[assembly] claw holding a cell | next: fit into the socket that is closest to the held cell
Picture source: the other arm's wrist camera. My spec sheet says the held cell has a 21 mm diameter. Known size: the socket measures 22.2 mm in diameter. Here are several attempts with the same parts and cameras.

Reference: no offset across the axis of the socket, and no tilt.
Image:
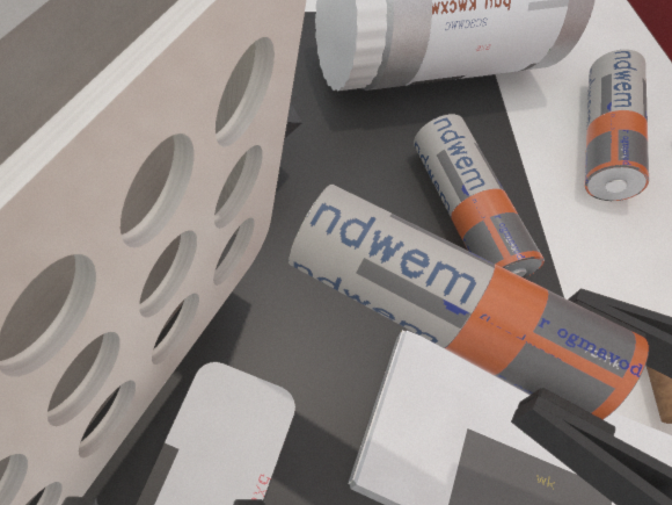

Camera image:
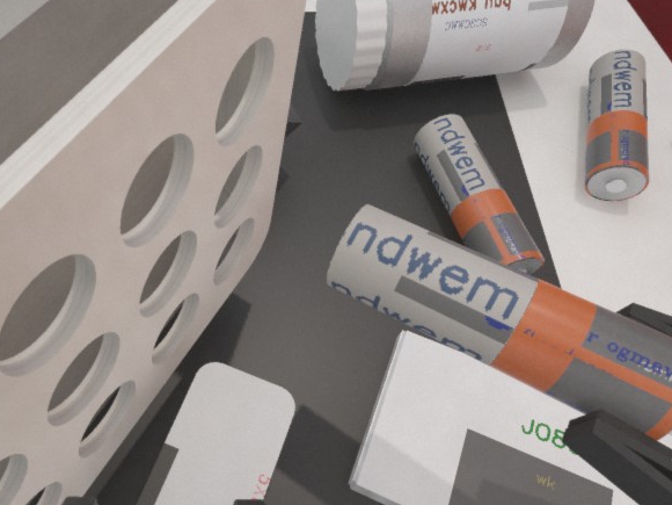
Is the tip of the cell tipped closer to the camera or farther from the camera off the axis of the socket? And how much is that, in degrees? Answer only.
farther, 5°

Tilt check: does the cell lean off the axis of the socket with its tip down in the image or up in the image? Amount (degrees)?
down, 2°
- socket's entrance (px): (238, 187)
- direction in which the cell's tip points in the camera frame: [-0.82, -0.45, 0.35]

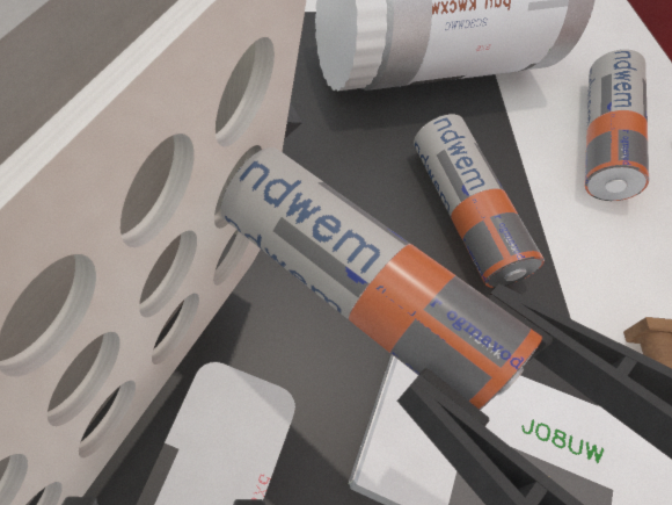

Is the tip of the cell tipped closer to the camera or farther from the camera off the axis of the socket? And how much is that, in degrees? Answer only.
farther, 8°

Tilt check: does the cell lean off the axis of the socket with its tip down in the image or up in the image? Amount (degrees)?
up, 9°
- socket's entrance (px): (238, 187)
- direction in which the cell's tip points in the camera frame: [-0.70, -0.62, 0.36]

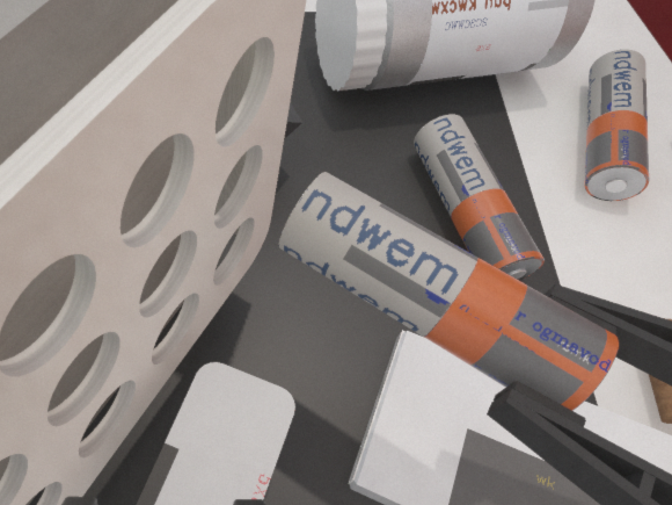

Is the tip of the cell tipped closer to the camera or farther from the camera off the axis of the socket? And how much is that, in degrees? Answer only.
0°

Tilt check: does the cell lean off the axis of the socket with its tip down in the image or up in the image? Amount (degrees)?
up, 3°
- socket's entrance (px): (238, 187)
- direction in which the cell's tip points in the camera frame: [-0.81, -0.53, 0.25]
